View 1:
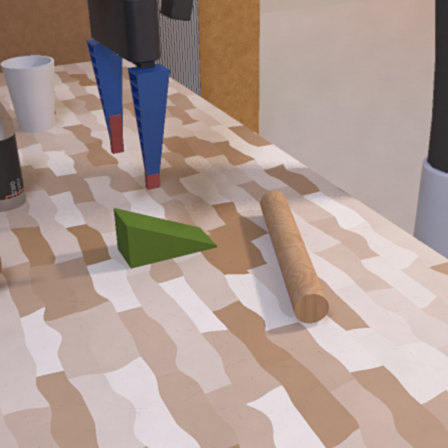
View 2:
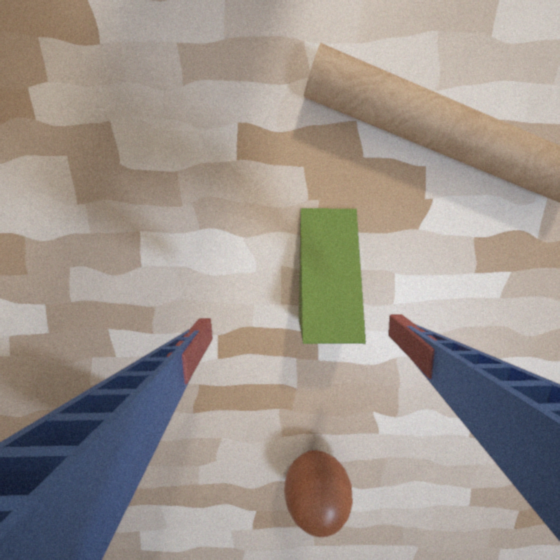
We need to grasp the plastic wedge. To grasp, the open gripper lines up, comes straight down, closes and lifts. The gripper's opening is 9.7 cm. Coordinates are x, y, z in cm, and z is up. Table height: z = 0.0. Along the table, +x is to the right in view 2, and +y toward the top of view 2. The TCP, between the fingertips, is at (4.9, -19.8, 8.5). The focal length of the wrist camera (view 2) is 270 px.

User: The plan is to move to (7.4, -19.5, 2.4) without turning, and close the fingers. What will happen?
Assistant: It's held firmly, and lifts cleanly.
